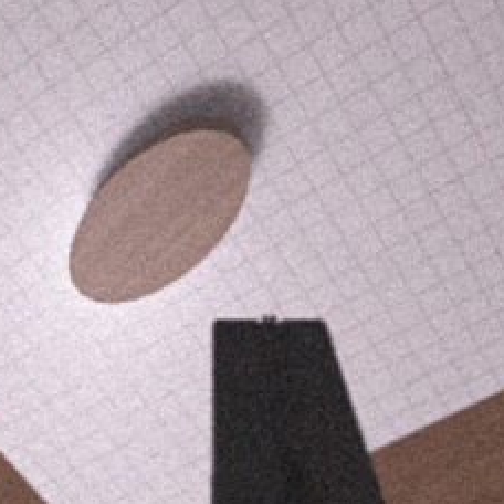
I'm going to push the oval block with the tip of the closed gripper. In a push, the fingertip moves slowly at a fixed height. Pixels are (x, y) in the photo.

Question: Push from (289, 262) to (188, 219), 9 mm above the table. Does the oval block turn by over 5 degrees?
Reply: No
